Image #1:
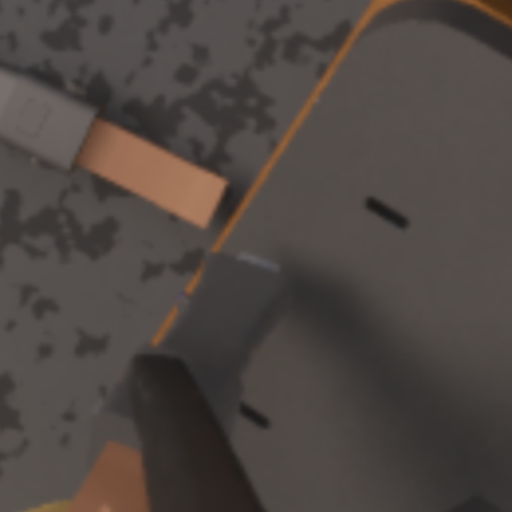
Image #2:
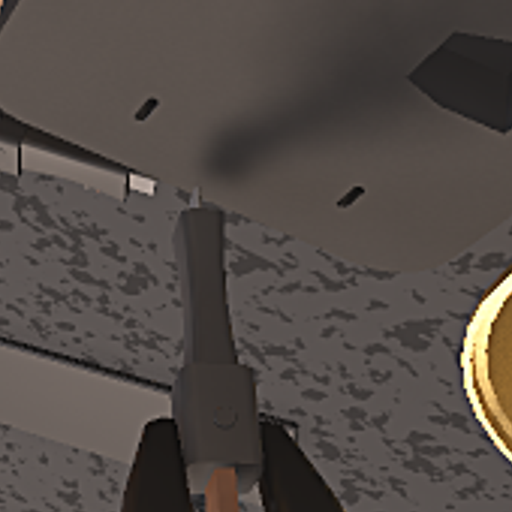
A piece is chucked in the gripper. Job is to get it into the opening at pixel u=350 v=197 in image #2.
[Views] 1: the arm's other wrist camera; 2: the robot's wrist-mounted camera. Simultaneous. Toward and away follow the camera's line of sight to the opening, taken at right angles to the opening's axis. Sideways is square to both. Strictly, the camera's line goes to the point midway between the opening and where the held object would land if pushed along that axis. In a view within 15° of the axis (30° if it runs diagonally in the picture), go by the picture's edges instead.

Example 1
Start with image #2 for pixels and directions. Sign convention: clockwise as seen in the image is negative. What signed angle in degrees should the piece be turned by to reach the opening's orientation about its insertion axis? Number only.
-17

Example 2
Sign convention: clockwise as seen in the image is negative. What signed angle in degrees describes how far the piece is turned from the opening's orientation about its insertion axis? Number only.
17

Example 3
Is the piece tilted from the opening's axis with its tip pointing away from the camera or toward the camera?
toward

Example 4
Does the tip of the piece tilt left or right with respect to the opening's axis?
left

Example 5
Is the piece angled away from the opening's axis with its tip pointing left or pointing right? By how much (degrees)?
left, 14°
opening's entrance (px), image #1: [249, 414]
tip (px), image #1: [260, 261]
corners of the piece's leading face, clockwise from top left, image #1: [241, 251], [280, 265], [279, 271], [239, 257]
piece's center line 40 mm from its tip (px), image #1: [133, 482]
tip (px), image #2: [194, 194]
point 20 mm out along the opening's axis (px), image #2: [333, 335]
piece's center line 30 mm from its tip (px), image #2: [214, 419]
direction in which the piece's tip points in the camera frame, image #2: [0.03, -0.83, 0.55]
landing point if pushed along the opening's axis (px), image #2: [198, 175]
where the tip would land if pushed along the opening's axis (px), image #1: [264, 253]
